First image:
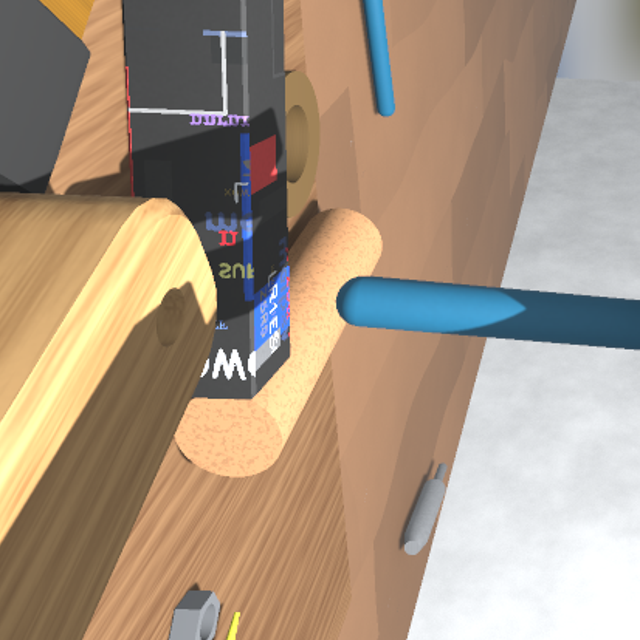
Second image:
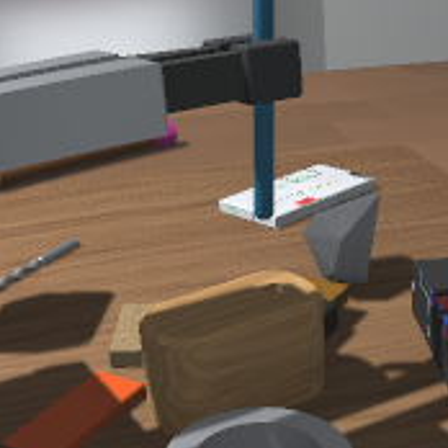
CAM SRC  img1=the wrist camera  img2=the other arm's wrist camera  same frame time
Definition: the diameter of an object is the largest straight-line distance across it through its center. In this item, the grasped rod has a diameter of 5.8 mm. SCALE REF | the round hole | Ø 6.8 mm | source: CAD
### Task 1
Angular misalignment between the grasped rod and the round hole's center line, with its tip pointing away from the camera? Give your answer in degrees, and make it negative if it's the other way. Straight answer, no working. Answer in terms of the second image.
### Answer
4
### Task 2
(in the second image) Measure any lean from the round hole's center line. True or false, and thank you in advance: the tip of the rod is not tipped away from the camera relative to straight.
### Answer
False
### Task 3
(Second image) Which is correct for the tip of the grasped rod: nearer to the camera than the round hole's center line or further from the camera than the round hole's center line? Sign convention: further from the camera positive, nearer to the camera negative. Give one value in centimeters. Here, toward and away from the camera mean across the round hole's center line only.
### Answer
0.35
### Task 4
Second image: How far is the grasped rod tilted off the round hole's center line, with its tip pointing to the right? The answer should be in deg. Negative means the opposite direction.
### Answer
-3
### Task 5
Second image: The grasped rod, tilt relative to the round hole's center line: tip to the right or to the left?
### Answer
Left
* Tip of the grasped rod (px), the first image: (337, 298)
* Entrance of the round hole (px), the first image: (171, 317)
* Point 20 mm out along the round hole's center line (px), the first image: (345, 322)
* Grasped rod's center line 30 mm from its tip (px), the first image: (598, 321)
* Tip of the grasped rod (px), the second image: (264, 219)
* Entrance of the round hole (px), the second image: (274, 287)
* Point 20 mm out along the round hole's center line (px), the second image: (271, 222)
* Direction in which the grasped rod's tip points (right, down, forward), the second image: [0.03, 0.82, 0.57]
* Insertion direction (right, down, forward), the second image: [0.07, 0.86, 0.50]
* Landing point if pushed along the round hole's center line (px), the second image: (267, 283)
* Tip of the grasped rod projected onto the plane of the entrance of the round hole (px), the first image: (161, 292)
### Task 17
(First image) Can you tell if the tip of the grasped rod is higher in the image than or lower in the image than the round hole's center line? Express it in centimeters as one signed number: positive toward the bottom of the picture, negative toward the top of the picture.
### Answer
-0.27
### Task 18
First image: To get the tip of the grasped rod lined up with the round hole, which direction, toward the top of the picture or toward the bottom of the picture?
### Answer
Down
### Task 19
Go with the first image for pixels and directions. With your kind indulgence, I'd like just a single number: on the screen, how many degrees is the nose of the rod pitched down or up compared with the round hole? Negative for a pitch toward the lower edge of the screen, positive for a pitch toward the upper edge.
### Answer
+3°
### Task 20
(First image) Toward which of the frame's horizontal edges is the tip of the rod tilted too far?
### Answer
Toward the top edge
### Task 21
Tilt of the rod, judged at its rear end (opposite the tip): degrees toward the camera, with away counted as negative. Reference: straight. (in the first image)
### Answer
-4°
